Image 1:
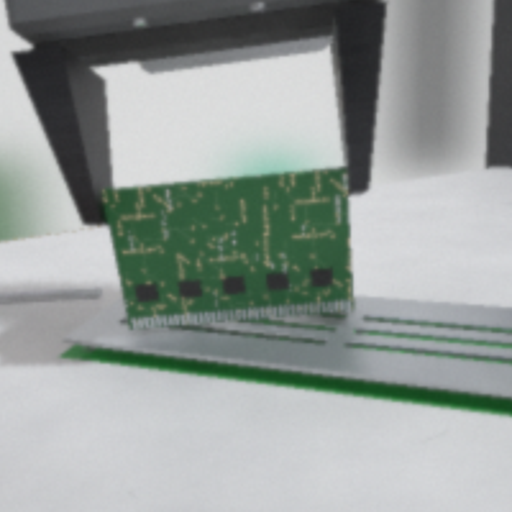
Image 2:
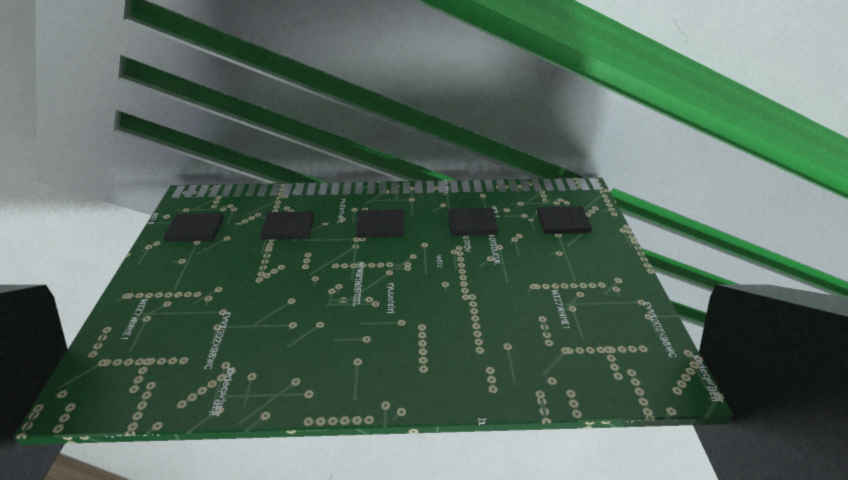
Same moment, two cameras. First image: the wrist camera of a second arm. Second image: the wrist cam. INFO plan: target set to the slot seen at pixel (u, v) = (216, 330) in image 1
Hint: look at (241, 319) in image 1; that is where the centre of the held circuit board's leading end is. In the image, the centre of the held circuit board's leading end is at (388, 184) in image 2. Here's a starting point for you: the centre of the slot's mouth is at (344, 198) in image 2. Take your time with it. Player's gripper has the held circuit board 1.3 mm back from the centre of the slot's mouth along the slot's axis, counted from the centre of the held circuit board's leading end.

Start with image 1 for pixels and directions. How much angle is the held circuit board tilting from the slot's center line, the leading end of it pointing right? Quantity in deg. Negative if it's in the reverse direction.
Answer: 0
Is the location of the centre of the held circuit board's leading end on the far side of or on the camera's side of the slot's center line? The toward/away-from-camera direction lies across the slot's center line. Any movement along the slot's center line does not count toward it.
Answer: far side
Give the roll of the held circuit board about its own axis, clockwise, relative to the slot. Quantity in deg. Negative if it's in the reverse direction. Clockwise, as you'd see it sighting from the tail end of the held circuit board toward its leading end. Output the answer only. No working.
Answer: -24
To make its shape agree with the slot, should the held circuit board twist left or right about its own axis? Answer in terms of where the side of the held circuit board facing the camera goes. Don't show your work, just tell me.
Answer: left
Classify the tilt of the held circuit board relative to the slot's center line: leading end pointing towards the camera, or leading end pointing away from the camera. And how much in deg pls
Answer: 1° away
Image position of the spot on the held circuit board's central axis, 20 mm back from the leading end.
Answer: (234, 262)
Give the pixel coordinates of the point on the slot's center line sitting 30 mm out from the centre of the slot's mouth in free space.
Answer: (203, 242)
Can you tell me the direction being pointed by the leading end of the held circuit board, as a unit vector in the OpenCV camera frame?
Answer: [0.09, 0.88, 0.47]
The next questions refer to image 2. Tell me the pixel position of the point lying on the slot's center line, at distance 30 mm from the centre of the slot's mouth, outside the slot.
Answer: (323, 323)
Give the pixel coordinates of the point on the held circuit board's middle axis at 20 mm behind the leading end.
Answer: (386, 260)
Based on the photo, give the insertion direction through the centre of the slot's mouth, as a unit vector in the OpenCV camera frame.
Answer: [-0.03, -0.62, 0.78]
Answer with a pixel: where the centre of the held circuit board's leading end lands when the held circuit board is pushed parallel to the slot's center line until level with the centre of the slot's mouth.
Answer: (389, 180)
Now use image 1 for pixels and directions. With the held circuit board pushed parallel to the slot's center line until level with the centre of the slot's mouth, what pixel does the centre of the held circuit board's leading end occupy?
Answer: (242, 323)
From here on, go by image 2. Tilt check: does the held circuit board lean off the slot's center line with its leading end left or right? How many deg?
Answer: 0°
